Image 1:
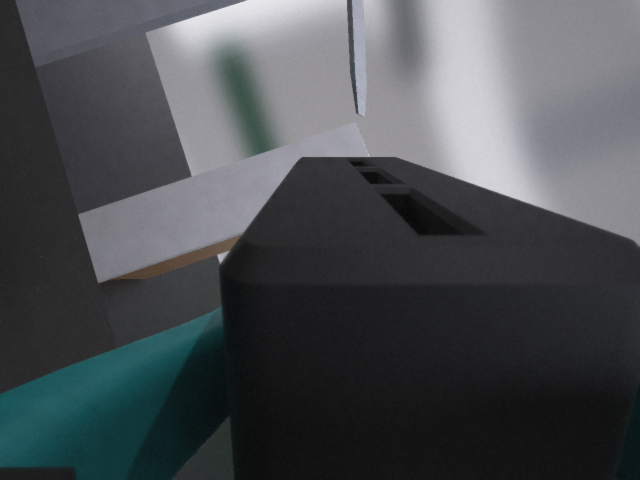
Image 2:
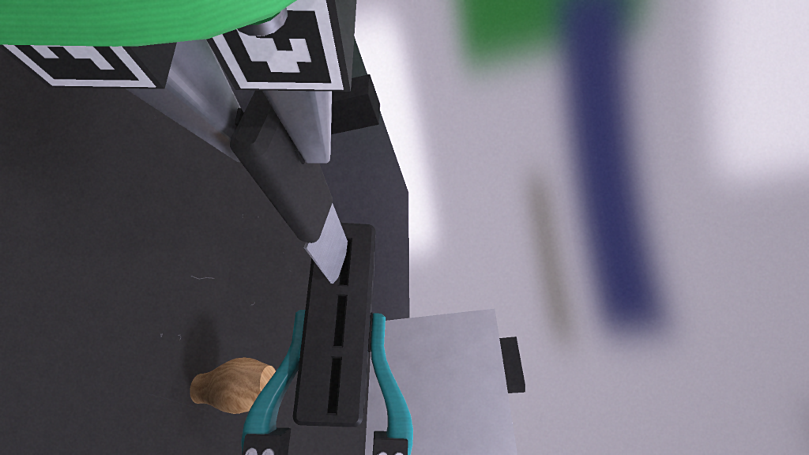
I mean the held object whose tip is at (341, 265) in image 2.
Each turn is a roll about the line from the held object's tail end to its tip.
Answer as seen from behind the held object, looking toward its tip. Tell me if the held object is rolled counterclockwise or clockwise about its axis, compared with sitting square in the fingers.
Clockwise
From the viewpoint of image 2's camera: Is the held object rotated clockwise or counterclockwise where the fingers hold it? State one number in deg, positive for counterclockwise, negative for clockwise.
-15
